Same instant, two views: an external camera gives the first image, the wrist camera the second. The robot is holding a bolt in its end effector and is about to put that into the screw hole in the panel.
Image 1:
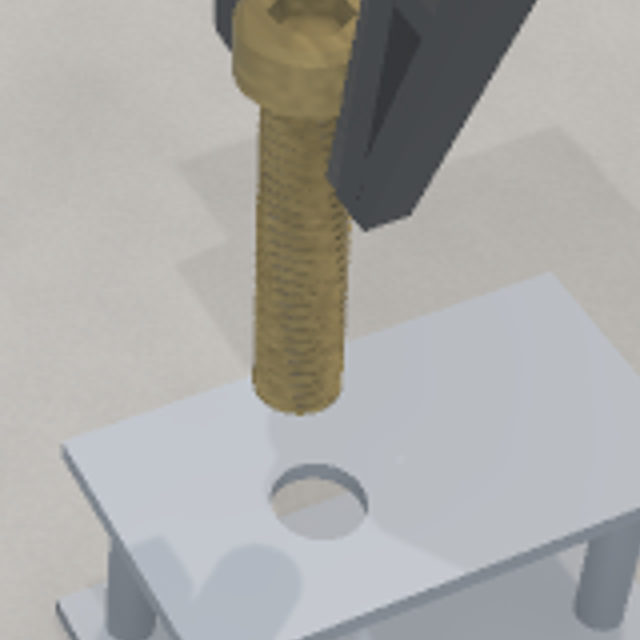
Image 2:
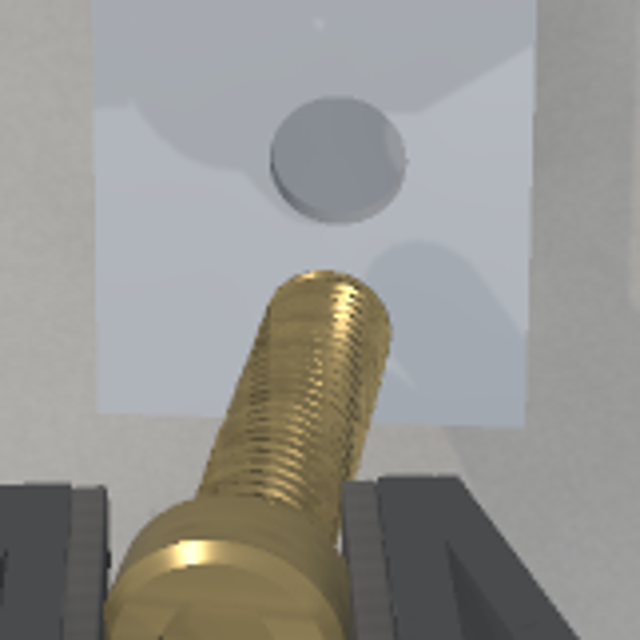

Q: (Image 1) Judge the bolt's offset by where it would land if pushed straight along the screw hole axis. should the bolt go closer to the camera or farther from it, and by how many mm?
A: farther from the camera, 2 mm
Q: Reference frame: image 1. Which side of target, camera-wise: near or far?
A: Near.
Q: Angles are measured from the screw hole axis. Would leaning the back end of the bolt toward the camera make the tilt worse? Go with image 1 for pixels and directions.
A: No
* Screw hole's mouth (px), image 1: [319, 501]
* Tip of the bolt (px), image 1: [297, 385]
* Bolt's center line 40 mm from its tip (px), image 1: [312, 13]
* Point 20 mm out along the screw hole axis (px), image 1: [338, 354]
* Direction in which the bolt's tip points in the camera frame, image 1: [0.03, 0.81, 0.58]
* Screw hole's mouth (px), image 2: [337, 161]
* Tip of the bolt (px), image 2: [328, 328]
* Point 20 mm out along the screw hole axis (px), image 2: [325, 280]
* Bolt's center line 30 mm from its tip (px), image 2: [251, 563]
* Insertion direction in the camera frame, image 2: [0.11, -0.28, 0.95]
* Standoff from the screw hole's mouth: 18 mm
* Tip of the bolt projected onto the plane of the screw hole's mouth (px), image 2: [338, 218]
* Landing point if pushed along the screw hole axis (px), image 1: [281, 516]
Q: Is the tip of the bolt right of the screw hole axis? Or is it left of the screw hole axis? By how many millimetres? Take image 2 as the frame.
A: 0 mm
